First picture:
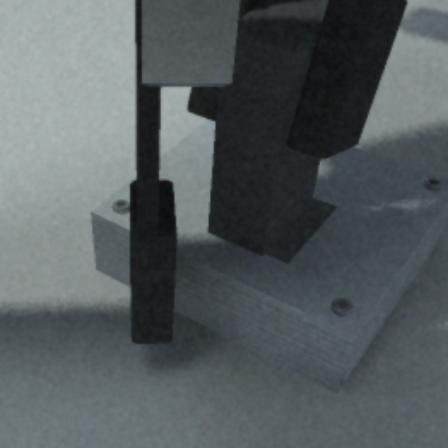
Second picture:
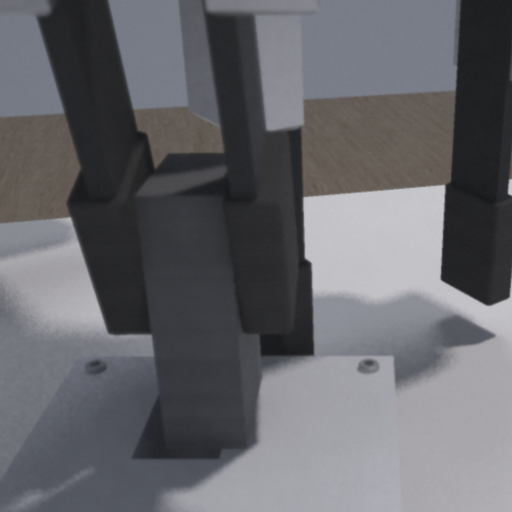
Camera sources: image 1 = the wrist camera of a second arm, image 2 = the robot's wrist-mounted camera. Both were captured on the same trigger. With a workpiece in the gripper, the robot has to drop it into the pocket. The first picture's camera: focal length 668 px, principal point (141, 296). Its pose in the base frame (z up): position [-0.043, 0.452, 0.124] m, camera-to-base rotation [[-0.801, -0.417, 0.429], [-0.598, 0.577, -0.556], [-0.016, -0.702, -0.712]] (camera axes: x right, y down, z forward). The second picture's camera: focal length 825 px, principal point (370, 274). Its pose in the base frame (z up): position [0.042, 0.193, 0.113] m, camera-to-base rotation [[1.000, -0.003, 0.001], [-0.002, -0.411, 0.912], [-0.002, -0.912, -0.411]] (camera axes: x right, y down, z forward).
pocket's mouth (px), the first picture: (283, 221)
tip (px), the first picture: (260, 217)
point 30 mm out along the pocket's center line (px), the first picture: (302, 112)
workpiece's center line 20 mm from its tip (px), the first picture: (270, 148)
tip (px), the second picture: (217, 412)
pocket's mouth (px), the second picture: (189, 418)
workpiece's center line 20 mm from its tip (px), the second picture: (209, 323)
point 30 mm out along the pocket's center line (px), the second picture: (174, 280)
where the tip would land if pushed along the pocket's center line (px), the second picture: (217, 412)
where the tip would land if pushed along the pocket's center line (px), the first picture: (260, 218)
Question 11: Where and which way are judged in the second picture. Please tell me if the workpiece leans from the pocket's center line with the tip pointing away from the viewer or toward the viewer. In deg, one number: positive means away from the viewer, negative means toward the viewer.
0
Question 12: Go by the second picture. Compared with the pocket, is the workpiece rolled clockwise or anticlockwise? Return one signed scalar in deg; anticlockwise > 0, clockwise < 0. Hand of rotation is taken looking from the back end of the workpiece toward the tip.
0
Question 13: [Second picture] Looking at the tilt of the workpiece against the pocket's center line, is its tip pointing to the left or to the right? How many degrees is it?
0 deg
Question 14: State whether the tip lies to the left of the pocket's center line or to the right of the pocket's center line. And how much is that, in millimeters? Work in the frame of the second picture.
right, 5.6 mm
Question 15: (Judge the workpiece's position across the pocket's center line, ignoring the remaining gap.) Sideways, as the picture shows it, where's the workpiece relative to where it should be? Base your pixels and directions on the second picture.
Too far right
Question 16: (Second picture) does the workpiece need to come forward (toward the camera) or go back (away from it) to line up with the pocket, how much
forward, 0.8 mm
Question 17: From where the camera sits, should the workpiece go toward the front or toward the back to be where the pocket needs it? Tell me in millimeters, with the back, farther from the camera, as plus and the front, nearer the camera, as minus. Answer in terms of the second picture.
-0.8 mm
